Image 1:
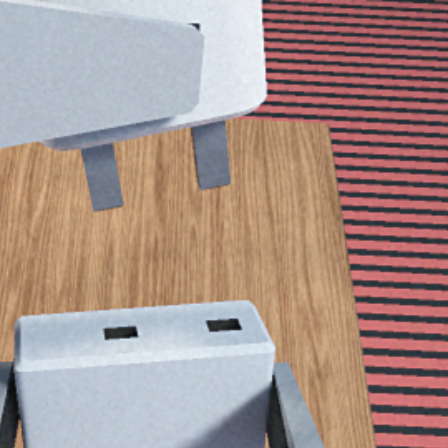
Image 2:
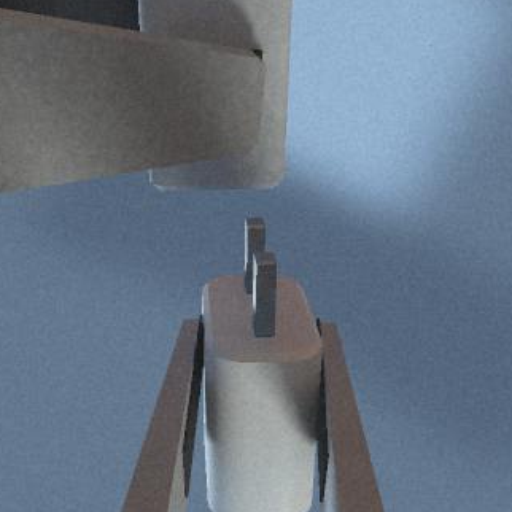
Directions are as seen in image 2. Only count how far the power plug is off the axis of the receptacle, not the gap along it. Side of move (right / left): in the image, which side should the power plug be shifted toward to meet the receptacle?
Left
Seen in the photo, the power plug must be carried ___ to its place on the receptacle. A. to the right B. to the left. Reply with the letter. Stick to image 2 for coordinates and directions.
B
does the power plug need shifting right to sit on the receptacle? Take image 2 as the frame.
no
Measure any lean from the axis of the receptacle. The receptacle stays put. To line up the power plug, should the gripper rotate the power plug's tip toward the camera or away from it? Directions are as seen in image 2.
Rotate the tip 8.6° toward the camera.
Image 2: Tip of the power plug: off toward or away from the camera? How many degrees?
Away, 8.6°
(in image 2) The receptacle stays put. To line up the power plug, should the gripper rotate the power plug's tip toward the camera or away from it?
Rotate the tip 8.6° toward the camera.
